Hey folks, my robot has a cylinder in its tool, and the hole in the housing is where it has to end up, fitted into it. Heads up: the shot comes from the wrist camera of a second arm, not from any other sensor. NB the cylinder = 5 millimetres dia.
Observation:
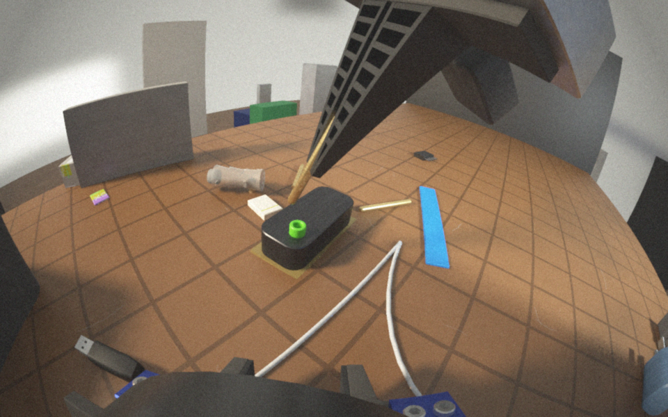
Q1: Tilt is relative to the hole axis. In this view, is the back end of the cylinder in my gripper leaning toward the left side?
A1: No
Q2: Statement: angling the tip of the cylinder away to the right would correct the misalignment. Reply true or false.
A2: true
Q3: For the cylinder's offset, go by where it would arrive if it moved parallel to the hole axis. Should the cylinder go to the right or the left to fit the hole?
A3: It should go to the right.
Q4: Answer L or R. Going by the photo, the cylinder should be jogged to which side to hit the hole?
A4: R
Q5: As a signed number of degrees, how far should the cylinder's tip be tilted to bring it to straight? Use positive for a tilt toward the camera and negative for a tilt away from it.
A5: +4°
